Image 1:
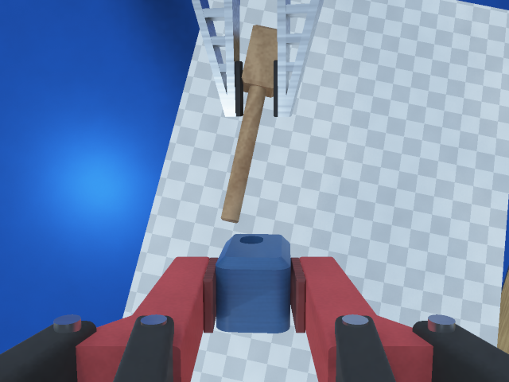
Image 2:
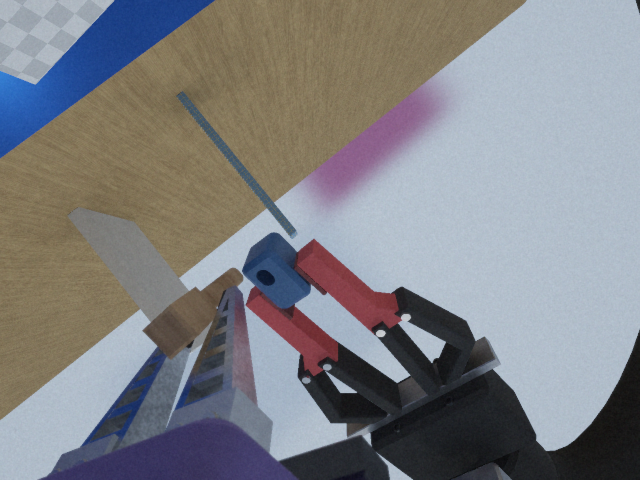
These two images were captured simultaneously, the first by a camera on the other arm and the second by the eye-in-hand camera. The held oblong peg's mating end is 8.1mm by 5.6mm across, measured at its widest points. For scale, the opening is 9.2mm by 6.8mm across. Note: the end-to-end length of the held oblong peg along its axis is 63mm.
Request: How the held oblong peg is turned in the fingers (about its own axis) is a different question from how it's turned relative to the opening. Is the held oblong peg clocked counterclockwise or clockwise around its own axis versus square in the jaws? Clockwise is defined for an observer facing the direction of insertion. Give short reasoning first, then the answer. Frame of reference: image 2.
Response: Across its tip, its midline runs from (230, 269) to (241, 281)
Square in the fingers, that would run from (231, 268) to (239, 282)
So it's rolled about 15° counterclockwise
Answer: Counterclockwise
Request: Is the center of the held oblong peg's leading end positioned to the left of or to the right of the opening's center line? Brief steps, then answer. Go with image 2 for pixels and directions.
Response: Tip at (235, 275), opening at (265, 277)
Gap along the axis ≈ 3.2 mm
Pushed straight in, it lands at (237, 271)
Its miss has a component of 28.9 px left
Scale that way ≈ 2.27 px/mm
Offset = 28.9 / 2.27 = 12.7 mm
Answer: Left
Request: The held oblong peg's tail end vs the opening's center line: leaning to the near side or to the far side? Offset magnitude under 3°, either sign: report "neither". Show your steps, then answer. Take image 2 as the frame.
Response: Tip at (235, 275)
50 mm back along its center line: (188, 316)
If it were straight, that would be at (200, 364)
The difference has a component of 35.5 px to the near side
At about 2.3 px/mm, that's 35.5 / 2.3 = 15.4 mm
Its tail end leans asin(15.4 / 50) = 18° that way, so its tip points to the far side
Answer: Near side
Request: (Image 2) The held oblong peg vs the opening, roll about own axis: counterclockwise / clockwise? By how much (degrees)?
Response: Counterclockwise, 4°
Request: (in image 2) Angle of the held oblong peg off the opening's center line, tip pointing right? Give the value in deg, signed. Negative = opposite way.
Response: 9
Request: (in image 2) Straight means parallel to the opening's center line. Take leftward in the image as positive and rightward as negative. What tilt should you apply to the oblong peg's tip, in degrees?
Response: 9°
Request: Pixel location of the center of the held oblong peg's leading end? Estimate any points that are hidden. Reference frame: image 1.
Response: (229, 221)
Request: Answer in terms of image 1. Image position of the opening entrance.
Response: (251, 239)
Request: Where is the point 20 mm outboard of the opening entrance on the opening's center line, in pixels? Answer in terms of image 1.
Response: (251, 171)
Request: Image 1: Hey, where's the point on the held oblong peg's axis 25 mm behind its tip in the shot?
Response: (246, 144)
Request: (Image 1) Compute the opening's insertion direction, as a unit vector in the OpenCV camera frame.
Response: [0.00, 0.99, 0.15]
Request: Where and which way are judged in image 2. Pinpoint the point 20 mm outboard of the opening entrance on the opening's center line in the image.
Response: (257, 306)
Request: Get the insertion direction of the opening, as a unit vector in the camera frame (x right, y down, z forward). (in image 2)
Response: [0.03, -0.48, 0.87]
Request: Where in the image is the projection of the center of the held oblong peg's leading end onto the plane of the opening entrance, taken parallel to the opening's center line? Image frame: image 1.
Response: (229, 231)
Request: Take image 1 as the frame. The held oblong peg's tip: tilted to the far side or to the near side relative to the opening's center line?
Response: Near side
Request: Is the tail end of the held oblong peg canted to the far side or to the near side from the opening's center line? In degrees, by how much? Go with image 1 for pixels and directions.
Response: Far side, 16°
